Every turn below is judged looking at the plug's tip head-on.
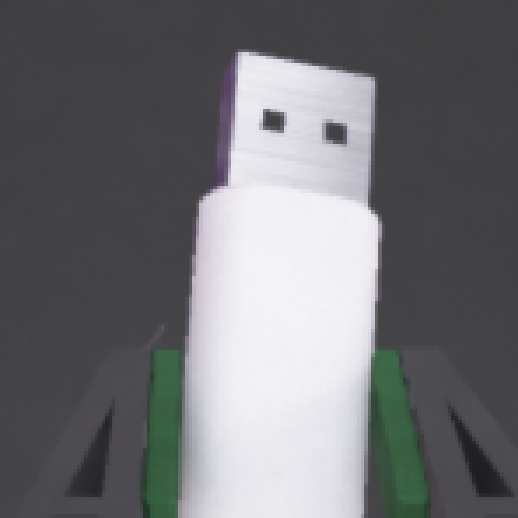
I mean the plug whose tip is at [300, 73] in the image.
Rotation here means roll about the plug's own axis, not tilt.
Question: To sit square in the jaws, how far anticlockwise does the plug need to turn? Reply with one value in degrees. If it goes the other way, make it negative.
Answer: -16

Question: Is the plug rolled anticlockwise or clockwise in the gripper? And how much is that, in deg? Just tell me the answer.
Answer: Anticlockwise, 16°
